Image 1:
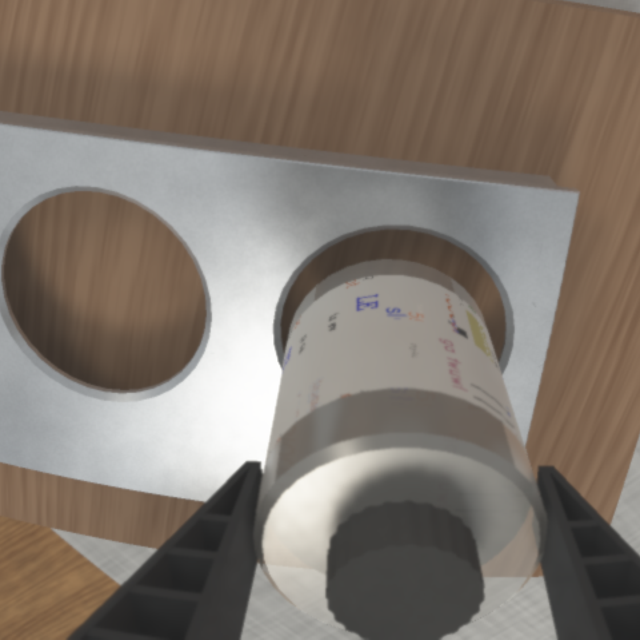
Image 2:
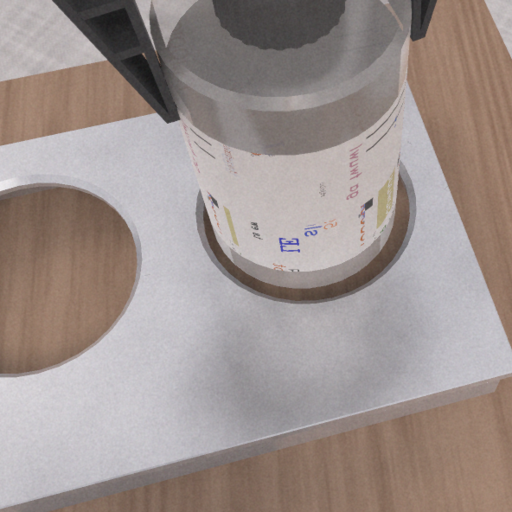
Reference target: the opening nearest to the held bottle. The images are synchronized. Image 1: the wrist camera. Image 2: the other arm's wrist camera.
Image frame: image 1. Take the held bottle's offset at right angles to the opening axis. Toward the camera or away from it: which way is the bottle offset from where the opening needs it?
Away
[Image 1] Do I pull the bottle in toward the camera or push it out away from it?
Pull it in toward the camera, 2.3 mm.
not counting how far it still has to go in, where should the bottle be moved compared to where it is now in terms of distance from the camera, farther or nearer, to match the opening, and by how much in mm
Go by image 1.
nearer, 2.3 mm
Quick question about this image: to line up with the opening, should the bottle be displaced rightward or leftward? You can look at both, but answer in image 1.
It should be displaced rightward.
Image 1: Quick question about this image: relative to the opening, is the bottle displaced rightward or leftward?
It's displaced leftward.
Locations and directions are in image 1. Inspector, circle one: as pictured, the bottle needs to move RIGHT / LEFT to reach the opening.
Right
